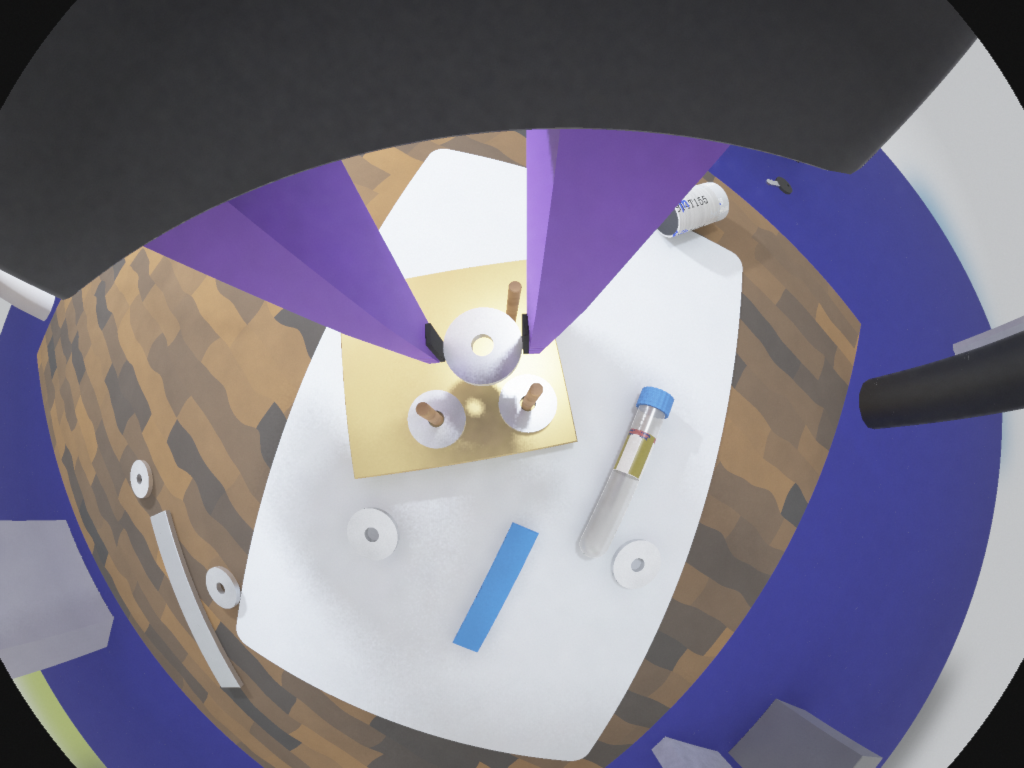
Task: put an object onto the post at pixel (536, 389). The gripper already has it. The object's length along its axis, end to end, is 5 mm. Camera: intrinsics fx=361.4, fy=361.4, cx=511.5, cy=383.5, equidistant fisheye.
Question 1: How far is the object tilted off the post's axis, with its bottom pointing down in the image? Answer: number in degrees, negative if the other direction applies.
-3

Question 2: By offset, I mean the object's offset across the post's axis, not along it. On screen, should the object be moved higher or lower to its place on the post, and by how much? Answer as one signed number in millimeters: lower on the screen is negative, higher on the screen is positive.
-14.6 mm

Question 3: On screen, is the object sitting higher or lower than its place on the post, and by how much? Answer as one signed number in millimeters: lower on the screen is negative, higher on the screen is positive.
+14.6 mm

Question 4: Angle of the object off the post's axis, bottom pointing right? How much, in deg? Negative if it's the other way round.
4

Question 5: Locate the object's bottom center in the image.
(483, 348)

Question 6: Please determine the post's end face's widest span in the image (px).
12 px

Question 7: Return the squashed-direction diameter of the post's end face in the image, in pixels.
12 px

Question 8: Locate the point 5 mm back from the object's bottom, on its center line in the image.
(482, 345)

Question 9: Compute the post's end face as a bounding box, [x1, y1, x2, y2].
[530, 383, 542, 395]

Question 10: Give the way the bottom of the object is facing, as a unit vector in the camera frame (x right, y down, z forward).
[0.02, 0.15, 0.99]

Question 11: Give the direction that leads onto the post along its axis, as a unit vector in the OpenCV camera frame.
[-0.05, 0.21, 0.98]

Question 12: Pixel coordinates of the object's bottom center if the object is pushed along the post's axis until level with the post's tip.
(484, 356)
